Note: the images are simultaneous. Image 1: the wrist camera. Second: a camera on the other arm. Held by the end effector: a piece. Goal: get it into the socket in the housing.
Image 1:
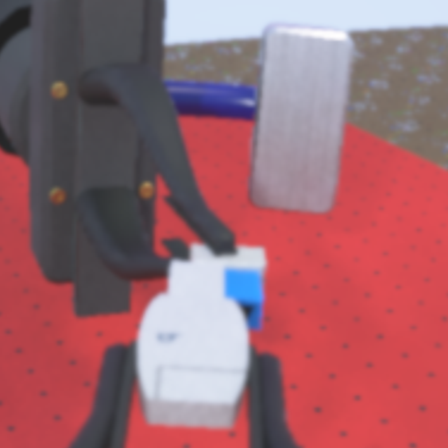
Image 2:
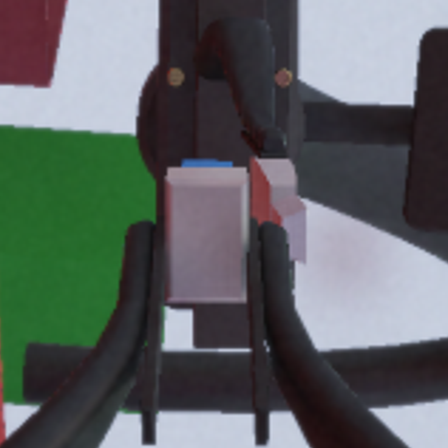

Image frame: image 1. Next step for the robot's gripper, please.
Tilt the piece's rear end 2.1° right and 3.7° to the near side, pivoting on its tip. Shift the piece 5.7 mm right and 14.2 mm to the far side. Then guide it straight in.
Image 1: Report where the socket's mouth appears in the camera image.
[230, 314]
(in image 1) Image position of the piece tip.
[196, 271]
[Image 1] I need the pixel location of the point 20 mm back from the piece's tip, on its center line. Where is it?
[194, 329]
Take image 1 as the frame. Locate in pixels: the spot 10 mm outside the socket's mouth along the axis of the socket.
[232, 338]
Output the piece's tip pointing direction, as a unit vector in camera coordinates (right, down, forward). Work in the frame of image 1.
[-0.03, -0.40, 0.92]
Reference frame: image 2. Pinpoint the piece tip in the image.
[294, 236]
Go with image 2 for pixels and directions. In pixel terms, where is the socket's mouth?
[206, 203]
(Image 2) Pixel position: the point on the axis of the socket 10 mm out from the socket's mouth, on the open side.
[207, 190]
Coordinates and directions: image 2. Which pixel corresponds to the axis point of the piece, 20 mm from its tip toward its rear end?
[277, 213]
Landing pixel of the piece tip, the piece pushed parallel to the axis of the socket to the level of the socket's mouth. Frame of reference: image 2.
[299, 253]
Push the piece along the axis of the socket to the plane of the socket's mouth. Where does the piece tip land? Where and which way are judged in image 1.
[196, 248]
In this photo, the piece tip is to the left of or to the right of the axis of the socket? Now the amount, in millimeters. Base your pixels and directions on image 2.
13.3 mm right
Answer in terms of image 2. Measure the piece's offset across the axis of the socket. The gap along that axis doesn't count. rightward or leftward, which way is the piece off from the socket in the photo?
rightward
